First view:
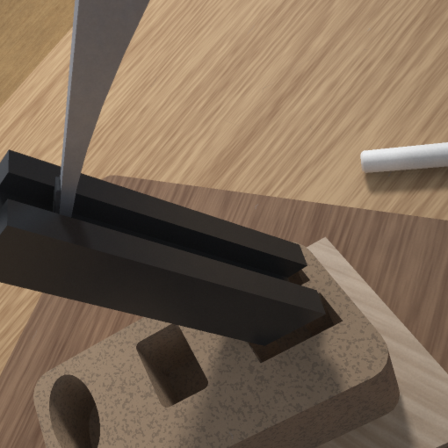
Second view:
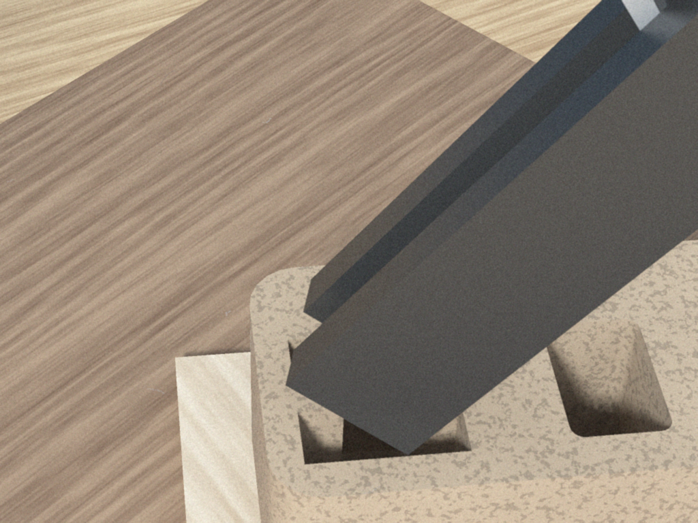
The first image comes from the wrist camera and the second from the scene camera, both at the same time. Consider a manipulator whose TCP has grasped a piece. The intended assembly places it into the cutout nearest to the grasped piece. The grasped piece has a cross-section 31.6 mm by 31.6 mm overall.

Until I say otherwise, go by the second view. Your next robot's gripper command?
Swing the piece's tail end 32° left and 3° farther from the camera, pivoting on its lower end. Turn it 16° counterclockwise, as seen from its tail end. Move the piece 4 mm right. Then push it straight in.
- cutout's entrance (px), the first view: (276, 307)
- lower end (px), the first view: (281, 295)
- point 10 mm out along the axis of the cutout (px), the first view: (270, 297)
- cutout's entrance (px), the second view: (376, 393)
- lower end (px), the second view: (358, 365)
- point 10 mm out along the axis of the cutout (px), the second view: (379, 363)
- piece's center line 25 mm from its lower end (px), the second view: (426, 306)
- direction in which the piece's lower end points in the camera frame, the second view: [-0.56, 0.53, 0.64]
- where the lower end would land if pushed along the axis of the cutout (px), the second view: (357, 391)
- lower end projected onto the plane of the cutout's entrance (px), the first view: (286, 304)
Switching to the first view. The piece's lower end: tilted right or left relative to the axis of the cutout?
right
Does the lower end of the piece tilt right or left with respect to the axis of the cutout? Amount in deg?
32° right
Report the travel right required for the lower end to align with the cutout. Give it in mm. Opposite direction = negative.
-4
